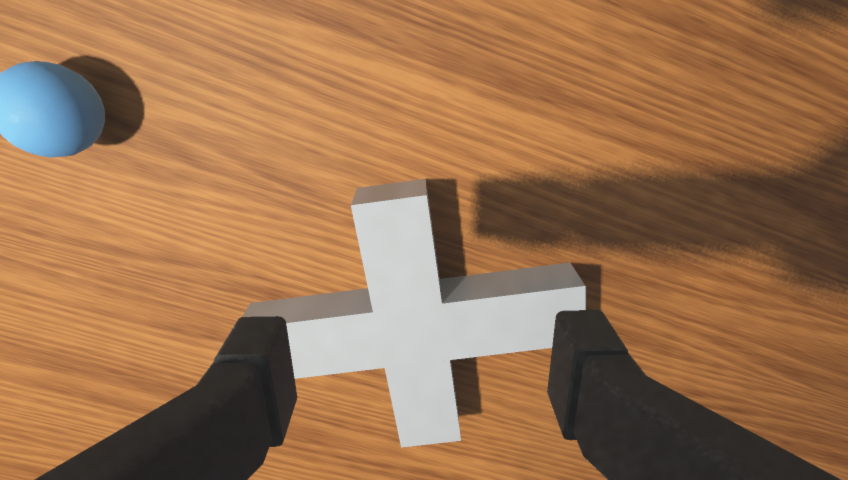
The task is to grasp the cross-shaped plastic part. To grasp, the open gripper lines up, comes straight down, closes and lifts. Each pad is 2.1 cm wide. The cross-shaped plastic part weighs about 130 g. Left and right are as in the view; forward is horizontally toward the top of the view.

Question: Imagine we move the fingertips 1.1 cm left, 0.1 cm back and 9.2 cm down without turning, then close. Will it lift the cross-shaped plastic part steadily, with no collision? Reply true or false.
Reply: true

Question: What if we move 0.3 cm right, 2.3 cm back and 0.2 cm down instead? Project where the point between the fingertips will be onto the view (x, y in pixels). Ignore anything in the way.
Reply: (432, 427)

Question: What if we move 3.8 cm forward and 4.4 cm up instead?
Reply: (425, 318)

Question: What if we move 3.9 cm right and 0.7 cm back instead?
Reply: (590, 378)

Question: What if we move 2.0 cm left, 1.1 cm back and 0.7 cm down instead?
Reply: (340, 375)
